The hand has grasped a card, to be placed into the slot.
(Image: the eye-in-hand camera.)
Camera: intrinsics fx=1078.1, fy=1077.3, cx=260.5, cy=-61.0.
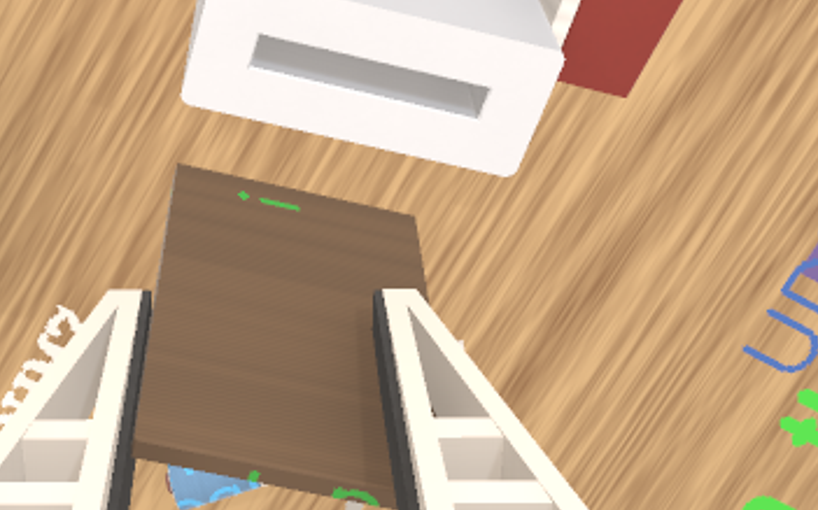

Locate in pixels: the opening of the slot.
(370, 78)

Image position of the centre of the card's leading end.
(294, 196)

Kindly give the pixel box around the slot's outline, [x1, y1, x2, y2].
[249, 35, 490, 119]

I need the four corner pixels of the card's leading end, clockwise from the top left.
(177, 161), (414, 214), (408, 230), (172, 178)

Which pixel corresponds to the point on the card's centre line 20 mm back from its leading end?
(295, 352)

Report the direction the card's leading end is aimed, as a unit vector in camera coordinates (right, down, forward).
[0.02, -0.42, 0.91]

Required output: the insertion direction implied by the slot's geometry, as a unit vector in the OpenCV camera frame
[0.02, -0.42, 0.91]

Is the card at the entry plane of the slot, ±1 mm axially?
No

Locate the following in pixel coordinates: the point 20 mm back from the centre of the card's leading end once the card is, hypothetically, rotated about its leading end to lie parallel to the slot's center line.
(295, 352)

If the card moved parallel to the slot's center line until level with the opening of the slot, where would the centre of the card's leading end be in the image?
(294, 110)

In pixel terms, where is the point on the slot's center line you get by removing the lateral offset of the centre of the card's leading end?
(380, 161)

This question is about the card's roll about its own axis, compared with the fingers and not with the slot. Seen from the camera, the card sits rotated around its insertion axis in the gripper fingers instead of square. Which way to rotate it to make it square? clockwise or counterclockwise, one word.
counterclockwise

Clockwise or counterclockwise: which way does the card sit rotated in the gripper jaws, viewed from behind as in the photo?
Clockwise

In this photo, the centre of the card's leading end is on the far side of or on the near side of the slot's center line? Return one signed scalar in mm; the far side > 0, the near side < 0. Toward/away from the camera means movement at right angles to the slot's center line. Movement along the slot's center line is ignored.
3.6

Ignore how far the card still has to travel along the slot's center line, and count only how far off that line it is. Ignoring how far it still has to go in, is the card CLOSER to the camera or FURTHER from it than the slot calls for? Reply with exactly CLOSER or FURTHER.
FURTHER

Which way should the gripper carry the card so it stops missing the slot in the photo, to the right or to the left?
It should carry it to the right.

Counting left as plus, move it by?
-8.6 mm
